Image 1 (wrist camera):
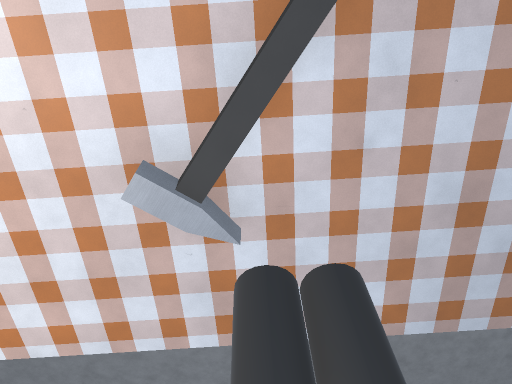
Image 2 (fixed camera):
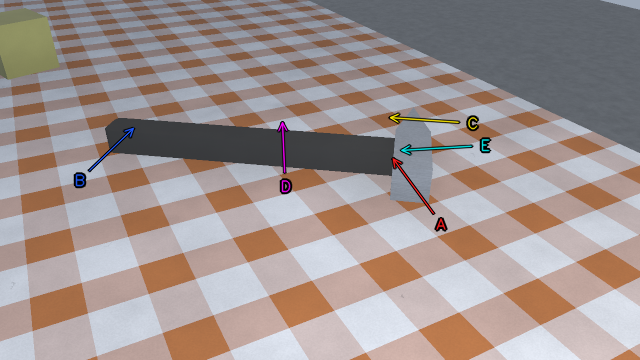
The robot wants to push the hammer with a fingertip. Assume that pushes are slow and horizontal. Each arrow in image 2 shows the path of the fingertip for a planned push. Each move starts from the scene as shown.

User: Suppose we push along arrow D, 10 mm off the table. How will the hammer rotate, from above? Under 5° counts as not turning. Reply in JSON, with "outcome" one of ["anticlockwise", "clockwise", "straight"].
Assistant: {"outcome": "clockwise"}

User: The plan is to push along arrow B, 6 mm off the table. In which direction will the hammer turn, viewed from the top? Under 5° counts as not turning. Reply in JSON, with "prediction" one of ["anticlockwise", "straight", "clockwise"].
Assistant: {"prediction": "clockwise"}
